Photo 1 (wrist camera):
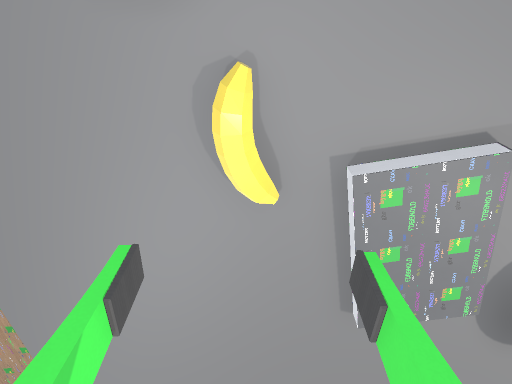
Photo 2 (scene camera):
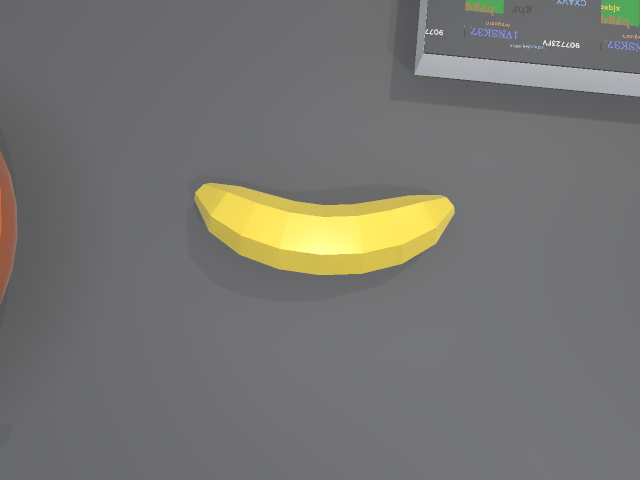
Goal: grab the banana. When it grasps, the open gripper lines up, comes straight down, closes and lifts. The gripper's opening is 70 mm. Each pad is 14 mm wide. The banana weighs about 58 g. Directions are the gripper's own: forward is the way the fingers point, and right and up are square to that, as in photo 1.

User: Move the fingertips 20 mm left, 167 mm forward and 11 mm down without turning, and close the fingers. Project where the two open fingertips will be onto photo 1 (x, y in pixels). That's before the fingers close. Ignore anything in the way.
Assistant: (183, 130) and (271, 133)

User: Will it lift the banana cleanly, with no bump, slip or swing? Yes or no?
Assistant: Yes
